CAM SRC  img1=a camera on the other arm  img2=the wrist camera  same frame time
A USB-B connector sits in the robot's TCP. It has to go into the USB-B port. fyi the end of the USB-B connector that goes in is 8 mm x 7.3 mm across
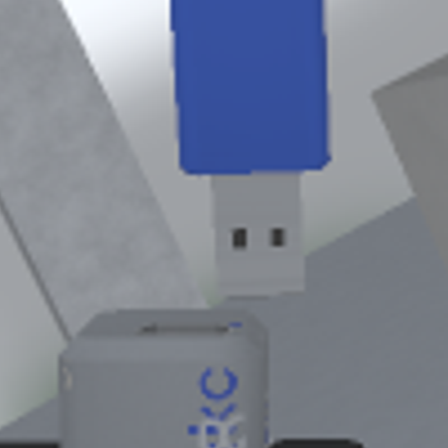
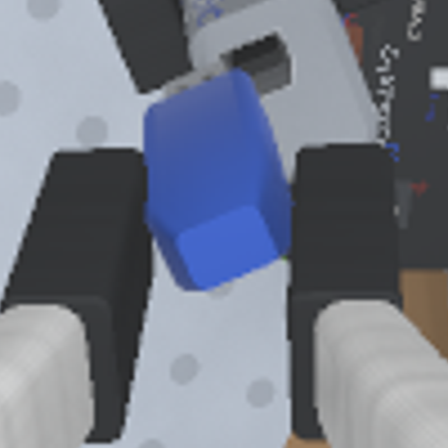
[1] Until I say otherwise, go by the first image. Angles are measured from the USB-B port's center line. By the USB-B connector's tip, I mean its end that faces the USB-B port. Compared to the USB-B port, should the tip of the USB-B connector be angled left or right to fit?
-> Left.
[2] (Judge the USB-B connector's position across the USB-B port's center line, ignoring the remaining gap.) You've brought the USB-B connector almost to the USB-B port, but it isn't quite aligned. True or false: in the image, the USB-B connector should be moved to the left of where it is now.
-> True
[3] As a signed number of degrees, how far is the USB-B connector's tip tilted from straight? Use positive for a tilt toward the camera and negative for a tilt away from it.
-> -10°
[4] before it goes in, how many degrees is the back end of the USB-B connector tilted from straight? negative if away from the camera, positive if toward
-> +10°
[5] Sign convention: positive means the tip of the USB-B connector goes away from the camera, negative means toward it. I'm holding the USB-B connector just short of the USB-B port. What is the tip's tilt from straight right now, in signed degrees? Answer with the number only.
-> 10
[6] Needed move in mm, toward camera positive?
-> -1.4 mm
